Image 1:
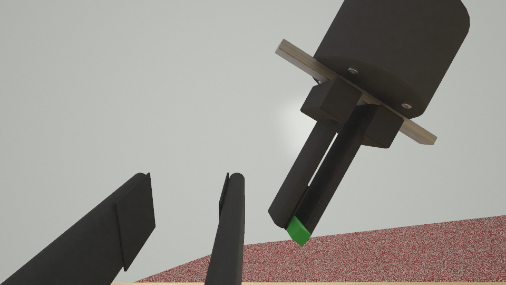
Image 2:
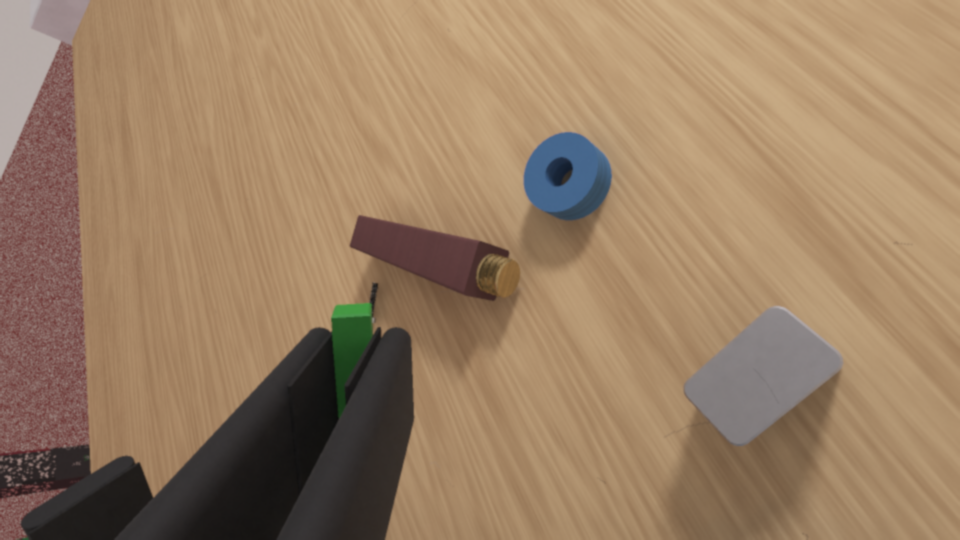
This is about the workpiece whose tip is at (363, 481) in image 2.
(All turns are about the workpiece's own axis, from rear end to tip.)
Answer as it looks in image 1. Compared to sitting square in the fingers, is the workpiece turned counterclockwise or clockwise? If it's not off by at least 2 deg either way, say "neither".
Clockwise
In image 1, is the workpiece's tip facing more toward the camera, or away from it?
Toward
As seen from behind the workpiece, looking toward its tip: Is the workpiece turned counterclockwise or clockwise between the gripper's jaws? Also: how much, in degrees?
Counterclockwise, 11 deg
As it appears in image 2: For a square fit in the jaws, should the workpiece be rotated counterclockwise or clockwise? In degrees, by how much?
Clockwise, 11 deg
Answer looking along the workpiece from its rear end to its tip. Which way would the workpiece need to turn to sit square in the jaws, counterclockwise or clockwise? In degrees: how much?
Clockwise, 11 deg
